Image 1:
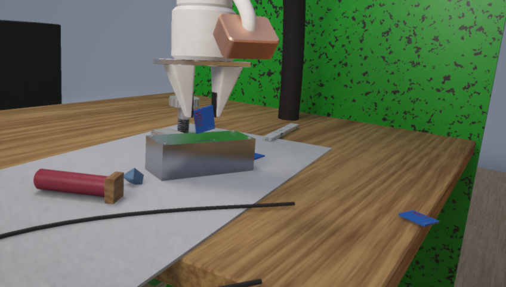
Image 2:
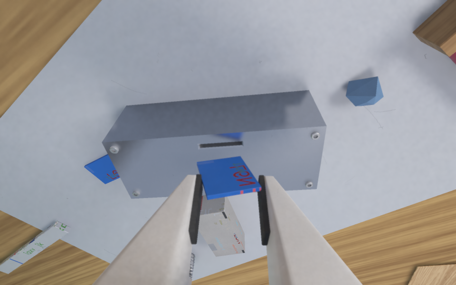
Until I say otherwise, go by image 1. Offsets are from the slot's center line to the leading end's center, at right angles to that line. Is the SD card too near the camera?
No
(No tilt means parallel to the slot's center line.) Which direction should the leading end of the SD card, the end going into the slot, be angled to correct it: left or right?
left
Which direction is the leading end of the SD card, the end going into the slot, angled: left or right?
right
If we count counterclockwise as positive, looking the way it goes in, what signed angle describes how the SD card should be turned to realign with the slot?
6°
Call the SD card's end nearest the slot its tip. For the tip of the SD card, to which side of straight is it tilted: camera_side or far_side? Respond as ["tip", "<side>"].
["tip", "far_side"]
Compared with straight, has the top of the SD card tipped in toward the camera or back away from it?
It has tipped 20 degrees in toward the camera.
